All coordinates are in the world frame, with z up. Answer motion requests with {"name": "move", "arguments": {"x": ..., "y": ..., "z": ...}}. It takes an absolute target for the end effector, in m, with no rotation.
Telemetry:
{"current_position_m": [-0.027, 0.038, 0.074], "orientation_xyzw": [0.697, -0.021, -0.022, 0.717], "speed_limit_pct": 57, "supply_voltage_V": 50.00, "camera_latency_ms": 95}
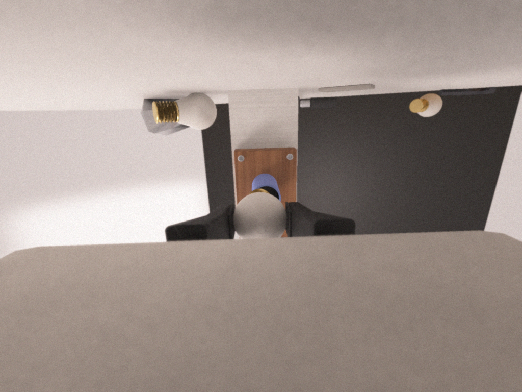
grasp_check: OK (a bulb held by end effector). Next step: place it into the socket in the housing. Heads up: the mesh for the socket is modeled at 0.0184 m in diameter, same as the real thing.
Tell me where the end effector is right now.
[-0.027, 0.038, 0.074]
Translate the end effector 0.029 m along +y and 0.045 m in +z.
{"name": "move", "arguments": {"x": -0.027, "y": 0.067, "z": 0.119}}
